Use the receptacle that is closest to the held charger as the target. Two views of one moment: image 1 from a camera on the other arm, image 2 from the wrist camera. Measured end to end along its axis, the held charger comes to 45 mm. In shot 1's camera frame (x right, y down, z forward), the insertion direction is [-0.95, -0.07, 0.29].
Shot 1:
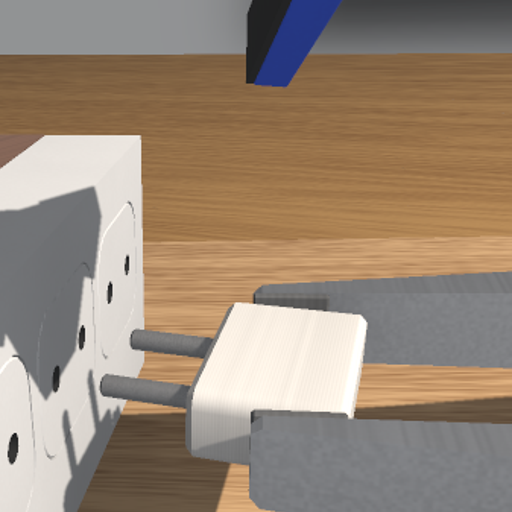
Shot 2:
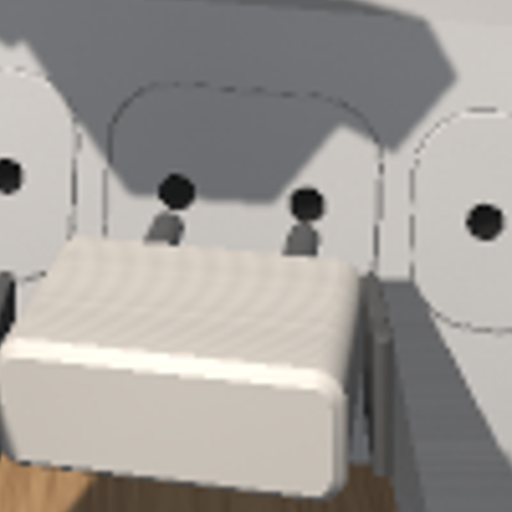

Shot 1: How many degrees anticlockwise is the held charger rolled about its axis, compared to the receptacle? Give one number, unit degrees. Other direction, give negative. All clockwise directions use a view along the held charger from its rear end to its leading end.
3

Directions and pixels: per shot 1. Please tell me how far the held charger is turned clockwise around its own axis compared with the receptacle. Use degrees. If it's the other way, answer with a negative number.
-3

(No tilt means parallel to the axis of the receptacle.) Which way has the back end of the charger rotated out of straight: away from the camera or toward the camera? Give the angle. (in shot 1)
Toward the camera, 4°

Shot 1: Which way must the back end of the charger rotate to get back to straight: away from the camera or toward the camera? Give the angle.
Away from the camera, 4°

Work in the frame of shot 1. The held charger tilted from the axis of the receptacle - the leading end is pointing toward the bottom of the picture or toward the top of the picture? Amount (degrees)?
3° up

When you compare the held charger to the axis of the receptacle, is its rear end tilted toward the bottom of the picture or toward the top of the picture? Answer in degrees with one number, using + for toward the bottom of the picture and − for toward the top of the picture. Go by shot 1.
3
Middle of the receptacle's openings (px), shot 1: (69, 357)
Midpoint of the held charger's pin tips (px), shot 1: (118, 360)
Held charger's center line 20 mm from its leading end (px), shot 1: (217, 374)
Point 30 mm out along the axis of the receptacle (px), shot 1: (219, 369)
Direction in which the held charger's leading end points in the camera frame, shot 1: [-0.92, -0.12, 0.36]
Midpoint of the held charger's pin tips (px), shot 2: (236, 230)
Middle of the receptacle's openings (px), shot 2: (241, 198)
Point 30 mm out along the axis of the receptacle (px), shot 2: (221, 305)
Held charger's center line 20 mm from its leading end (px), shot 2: (208, 305)
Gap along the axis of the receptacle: 10.0 mm
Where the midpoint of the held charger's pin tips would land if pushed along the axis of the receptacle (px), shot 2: (242, 198)
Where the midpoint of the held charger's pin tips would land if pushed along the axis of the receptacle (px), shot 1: (69, 357)
